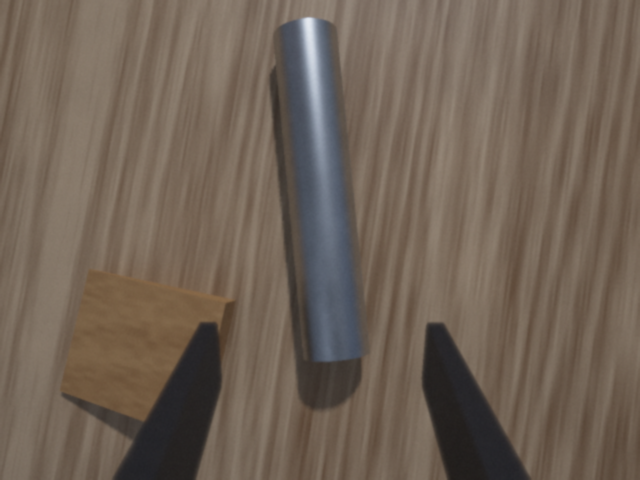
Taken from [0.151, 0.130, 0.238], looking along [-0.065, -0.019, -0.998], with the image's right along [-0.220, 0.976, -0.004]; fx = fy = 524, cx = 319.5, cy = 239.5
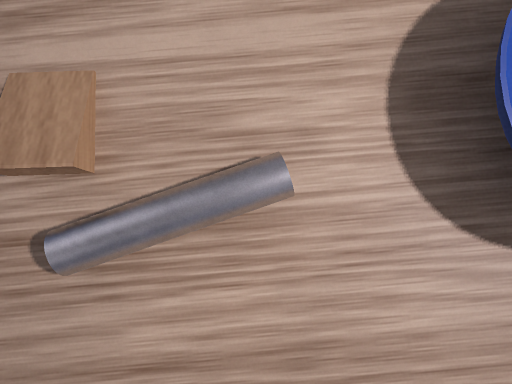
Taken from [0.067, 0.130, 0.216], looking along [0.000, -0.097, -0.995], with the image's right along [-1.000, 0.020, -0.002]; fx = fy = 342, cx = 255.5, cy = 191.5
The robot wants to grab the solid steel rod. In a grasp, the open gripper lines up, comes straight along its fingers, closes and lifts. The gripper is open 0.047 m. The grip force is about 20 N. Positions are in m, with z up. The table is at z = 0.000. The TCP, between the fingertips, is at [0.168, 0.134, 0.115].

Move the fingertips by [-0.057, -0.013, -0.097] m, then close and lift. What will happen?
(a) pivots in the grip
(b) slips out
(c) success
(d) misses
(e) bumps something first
c

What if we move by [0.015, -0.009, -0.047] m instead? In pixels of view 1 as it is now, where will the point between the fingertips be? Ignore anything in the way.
[283, 370]

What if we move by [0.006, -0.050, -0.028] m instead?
[144, 317]

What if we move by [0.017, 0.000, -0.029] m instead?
[308, 397]

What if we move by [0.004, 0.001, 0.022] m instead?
[319, 393]
